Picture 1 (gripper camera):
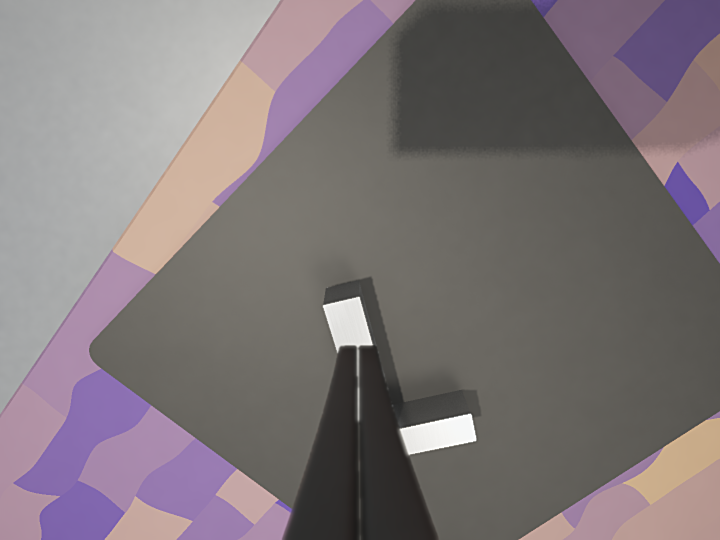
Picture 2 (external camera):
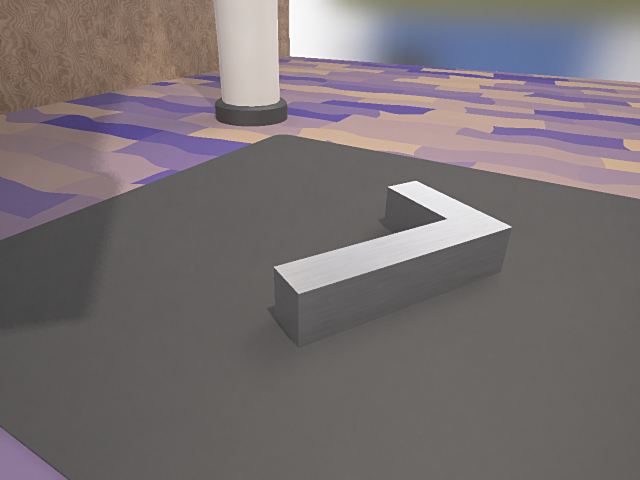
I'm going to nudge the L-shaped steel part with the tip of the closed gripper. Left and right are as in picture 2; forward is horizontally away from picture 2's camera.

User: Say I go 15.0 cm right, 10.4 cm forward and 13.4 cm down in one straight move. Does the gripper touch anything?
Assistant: No
